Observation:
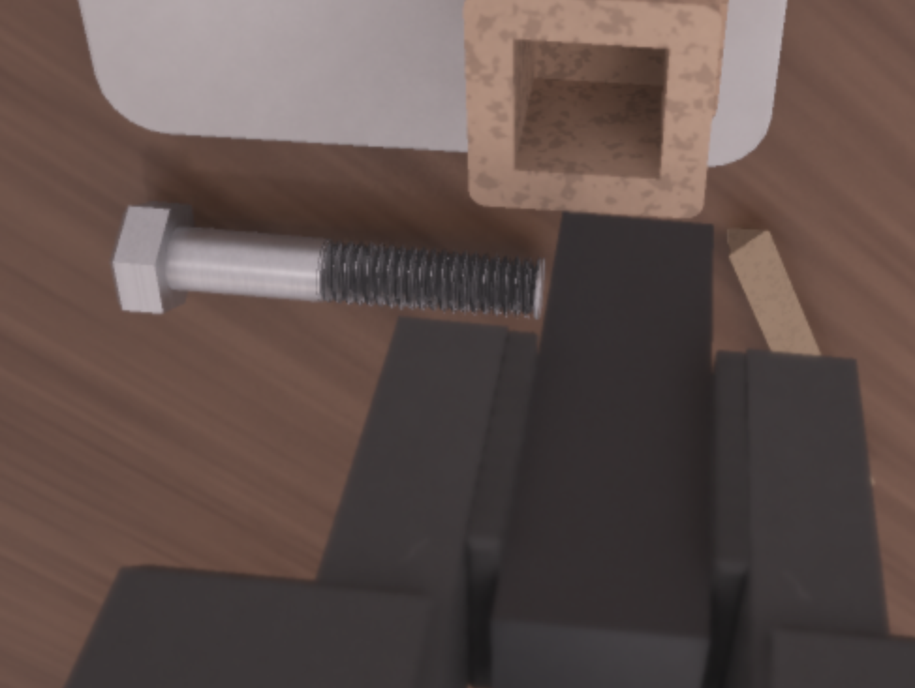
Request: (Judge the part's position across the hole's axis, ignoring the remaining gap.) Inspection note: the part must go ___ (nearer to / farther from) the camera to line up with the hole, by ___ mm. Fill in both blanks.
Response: Nearer to, 6.4 mm
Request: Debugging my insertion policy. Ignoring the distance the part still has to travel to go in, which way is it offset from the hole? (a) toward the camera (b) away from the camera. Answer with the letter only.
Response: b
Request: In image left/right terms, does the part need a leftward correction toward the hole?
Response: Yes
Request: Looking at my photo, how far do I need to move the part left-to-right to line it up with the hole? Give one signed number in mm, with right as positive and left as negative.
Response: -5.5 mm
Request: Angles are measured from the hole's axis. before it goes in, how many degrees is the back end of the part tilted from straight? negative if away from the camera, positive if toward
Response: -4°
